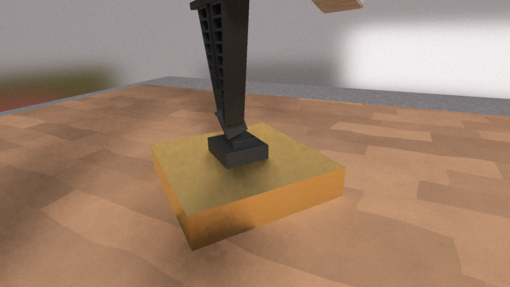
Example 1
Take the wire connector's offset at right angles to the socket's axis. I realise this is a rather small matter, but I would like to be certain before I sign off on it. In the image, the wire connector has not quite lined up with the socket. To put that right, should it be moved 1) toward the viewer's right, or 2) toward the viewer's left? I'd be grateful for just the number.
1

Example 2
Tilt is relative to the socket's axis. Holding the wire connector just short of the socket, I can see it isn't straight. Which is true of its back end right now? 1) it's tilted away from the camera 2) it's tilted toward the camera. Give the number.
2

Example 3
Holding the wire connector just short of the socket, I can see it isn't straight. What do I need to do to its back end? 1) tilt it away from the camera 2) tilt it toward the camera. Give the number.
1

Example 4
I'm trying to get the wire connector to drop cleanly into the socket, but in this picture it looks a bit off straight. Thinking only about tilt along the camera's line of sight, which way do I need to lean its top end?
Away from the camera

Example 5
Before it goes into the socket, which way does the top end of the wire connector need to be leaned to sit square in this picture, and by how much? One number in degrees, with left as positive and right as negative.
-17°

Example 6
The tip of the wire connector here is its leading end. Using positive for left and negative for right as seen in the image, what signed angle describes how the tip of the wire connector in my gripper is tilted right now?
-17°

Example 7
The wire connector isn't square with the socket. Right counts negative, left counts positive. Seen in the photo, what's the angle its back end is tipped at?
17°
